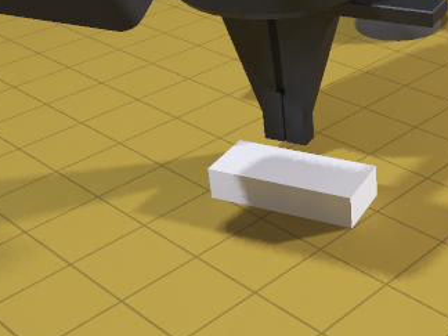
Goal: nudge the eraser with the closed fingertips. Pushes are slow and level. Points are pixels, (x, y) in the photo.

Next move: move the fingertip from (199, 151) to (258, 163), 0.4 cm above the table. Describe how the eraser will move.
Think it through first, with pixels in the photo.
In the photo, it goes mostly right.
The center of mass is at (293, 181). Projected to the push's height, it's at (293, 187).
The push's line passes above the center of mass.
Pushing right, above the center of mass, turns it clockwise.
Answer: It slides, and turns clockwise by about 10° (seen from above).
